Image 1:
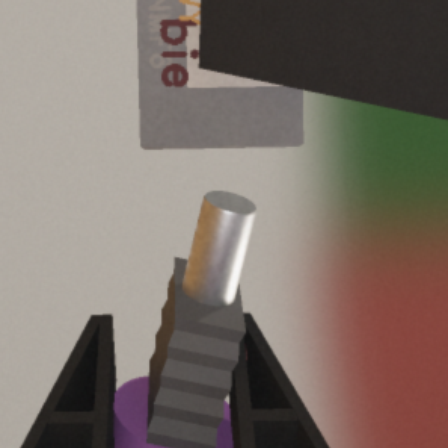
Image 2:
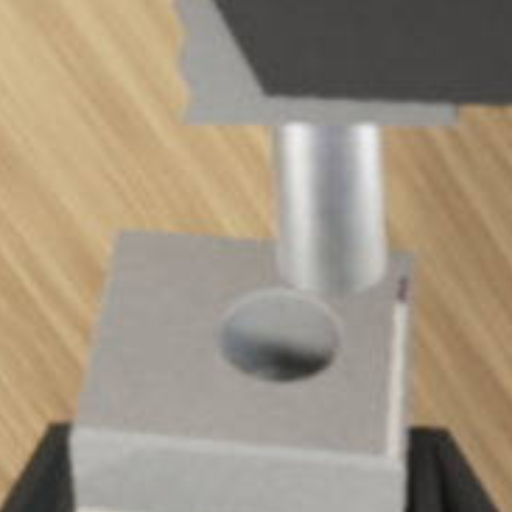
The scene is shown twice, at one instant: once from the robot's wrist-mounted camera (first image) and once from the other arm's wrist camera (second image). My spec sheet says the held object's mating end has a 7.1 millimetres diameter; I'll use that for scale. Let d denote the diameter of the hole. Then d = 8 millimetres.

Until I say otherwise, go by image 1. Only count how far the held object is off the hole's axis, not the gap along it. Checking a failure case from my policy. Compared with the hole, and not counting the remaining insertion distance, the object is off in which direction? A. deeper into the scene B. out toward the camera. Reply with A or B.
B
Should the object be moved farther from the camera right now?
Yes
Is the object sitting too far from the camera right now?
No
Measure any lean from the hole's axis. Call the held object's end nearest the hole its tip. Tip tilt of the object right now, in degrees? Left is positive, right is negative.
-13.9°
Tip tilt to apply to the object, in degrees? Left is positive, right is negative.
+13.9°
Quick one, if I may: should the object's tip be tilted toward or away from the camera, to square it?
Away
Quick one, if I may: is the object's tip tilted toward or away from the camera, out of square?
Toward
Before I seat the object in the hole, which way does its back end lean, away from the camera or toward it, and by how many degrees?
Away from the camera, by 3.6 degrees.
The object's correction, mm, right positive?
-1.8 mm
